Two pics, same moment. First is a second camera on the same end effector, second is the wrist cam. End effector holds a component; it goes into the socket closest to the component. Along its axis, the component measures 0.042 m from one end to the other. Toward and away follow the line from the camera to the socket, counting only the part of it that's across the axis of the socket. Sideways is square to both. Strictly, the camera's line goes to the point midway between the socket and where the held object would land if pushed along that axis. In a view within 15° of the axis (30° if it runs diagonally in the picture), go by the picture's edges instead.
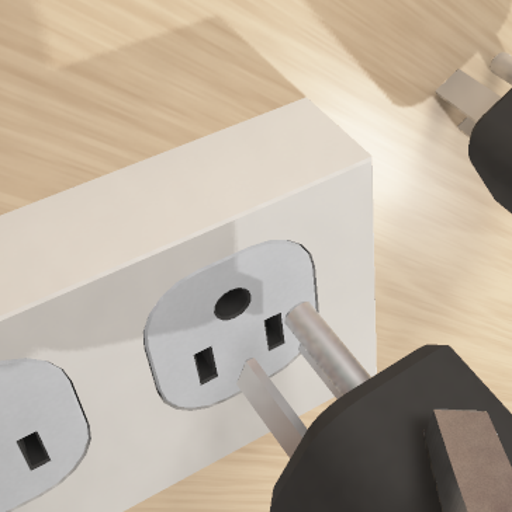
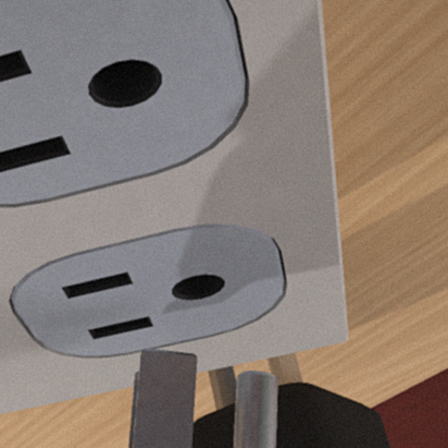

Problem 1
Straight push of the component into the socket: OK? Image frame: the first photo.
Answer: Not yet. Swing the component's tail end 3 degrees left and 17 degrees to the near side, pivoting on its tip. Turn it 15 degrees counterclockwise, as seen from its tail end. Shift the component 5.6 mm left and 3.2 mm to the far side. Then guide it straight in.
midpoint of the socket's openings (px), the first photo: (237, 328)
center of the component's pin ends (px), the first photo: (284, 333)
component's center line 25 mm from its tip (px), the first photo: (393, 472)
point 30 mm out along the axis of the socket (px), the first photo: (336, 477)
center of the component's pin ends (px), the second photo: (207, 368)
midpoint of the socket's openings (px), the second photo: (150, 298)
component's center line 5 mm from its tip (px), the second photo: (205, 410)
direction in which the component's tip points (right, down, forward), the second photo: [0.13, -0.92, 0.37]
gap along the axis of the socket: 8.5 mm
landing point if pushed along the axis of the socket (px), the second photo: (193, 305)
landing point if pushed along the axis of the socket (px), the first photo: (258, 297)
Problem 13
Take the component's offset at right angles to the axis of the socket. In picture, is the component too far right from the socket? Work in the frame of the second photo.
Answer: Yes
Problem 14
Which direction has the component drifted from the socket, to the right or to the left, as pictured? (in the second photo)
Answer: It has drifted to the right.
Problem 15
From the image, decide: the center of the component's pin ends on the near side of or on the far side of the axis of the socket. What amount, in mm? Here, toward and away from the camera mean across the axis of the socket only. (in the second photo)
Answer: far side, 4.0 mm
